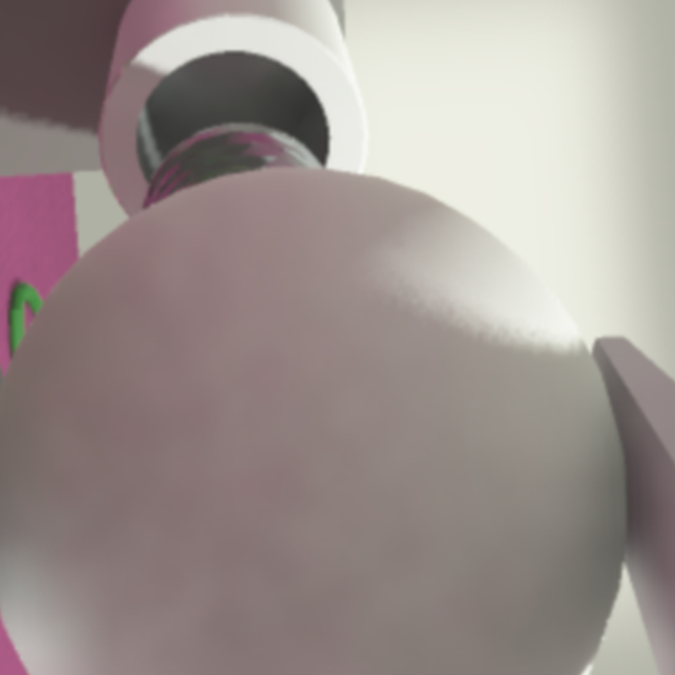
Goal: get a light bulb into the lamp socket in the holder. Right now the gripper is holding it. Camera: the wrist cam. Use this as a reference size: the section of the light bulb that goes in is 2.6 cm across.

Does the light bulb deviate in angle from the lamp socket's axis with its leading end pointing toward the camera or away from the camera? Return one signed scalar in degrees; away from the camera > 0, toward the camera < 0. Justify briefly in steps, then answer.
Leading end at (237, 208)
50 mm back along its center line: (287, 423)
If it were straight, that would be at (247, 432)
The difference has a component of 6.5 px toward the camera
At about 8.74 px/mm, that's 6.5 / 8.74 = 0.7 mm
Its back end leans asin(0.7 / 50) = 1° that way, so its leading end points away from the camera
Answer: 1
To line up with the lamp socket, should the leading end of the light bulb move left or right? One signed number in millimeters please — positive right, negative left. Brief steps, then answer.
Leading end at (237, 208), lamp socket at (233, 142)
Gap along the axis ≈ 10.3 mm
Pushed straight in, it lands at (236, 177)
Its miss has a component of 1.4 px right
Scale that way ≈ 7.16 px/mm
Offset = 1.4 / 7.16 = 0.2 mm
Answer: -0.2
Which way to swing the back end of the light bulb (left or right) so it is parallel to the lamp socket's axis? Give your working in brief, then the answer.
Leading end at (237, 208)
50 mm back along its center line: (287, 423)
If it were straight, that would be at (247, 432)
The difference has a component of 40.4 px right
At about 10.29 px/mm, that's 40.4 / 10.29 = 3.9 mm
Its back end leans asin(3.9 / 50) = 4° that way, so its leading end points left
Answer: Left
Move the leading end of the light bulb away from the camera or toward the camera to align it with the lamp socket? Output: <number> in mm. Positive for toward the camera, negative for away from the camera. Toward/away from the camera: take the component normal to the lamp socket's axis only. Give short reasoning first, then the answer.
Leading end at (237, 208), lamp socket at (233, 142)
Gap along the axis ≈ 10.3 mm
Pushed straight in, it lands at (236, 177)
Its miss has a component of 34.5 px away from the camera
Scale that way ≈ 6.58 px/mm
Offset = 34.5 / 6.58 = 5.2 mm
Answer: 5.2
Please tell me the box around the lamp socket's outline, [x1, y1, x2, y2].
[135, 50, 330, 230]
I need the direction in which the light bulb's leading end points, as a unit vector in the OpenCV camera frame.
[-0.09, -0.32, 0.94]
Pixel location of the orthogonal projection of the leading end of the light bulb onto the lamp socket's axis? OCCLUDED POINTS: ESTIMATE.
(234, 172)
